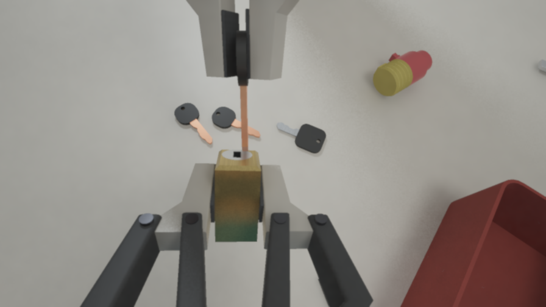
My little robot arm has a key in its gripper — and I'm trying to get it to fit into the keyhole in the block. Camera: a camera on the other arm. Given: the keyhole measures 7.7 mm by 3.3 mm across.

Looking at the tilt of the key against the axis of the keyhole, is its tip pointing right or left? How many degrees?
Right, 3°

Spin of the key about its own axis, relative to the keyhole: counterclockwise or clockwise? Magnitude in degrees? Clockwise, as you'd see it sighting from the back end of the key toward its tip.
Unclear from this view: somewhere between 20° clockwise and 10° counterclockwise. A closer look or another angle would help.

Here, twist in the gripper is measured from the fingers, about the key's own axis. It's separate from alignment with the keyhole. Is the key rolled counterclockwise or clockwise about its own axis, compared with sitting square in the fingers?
Counterclockwise

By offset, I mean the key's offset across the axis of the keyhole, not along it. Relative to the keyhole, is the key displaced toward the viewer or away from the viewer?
Away from the viewer

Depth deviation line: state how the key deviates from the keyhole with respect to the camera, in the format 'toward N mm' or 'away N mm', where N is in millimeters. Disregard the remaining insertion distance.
away 4.0 mm
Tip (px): [245, 150]
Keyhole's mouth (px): [237, 154]
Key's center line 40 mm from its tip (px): [242, 55]
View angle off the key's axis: 70°
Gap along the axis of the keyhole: 0.5 mm
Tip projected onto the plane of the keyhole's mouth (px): [245, 151]
